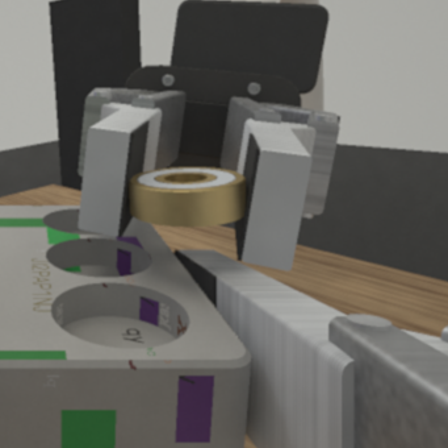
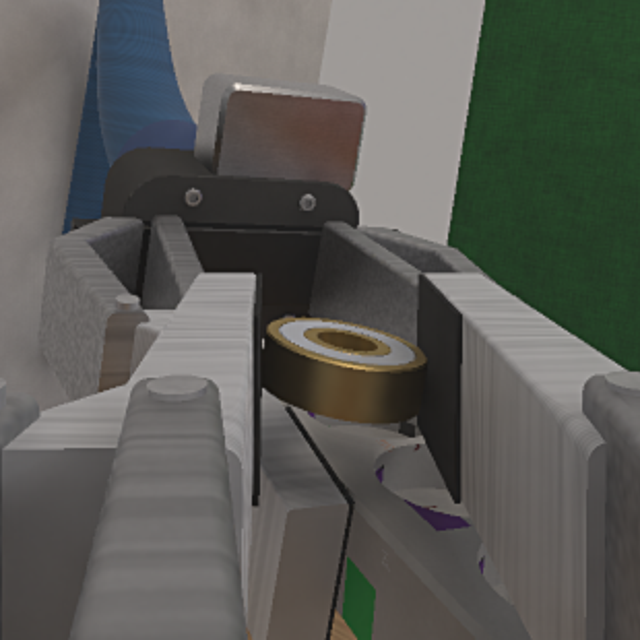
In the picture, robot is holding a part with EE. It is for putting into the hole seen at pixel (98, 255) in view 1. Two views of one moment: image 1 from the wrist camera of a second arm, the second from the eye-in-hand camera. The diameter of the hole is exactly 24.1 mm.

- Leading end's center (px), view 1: [186, 210]
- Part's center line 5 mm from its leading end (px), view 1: [185, 187]
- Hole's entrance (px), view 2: [455, 477]
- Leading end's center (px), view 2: [338, 390]
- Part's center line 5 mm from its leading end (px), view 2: [344, 356]
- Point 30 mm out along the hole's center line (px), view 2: [473, 274]
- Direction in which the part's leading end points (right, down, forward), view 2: [-0.18, 0.98, -0.01]
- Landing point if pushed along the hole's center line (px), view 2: [330, 473]
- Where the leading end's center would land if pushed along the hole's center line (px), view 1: [183, 264]
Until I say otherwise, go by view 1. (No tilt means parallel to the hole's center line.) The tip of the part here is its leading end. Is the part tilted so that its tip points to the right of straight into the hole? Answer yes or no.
yes
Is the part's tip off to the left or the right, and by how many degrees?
The right, 5°
